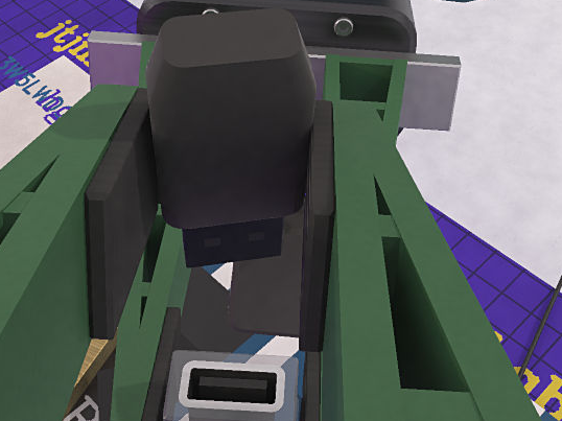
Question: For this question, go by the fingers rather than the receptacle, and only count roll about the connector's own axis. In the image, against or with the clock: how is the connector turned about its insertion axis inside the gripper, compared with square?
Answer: against the clock
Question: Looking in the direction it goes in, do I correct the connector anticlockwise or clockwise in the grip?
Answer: clockwise
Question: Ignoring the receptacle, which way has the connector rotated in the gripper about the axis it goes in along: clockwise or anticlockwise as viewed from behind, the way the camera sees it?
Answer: anticlockwise
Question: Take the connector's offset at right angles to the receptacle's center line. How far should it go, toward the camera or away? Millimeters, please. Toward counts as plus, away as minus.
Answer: +6.1 mm
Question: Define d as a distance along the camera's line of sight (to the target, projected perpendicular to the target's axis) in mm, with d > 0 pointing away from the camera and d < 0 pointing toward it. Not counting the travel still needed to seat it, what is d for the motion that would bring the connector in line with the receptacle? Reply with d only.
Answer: -6.1
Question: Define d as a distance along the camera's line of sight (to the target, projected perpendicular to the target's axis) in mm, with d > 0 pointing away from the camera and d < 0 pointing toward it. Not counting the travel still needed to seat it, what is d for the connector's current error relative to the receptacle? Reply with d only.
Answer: 6.1
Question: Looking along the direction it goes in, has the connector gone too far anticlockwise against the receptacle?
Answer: Yes
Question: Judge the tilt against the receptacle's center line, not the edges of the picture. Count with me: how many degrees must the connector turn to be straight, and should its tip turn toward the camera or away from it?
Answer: 6 degrees, toward the camera.
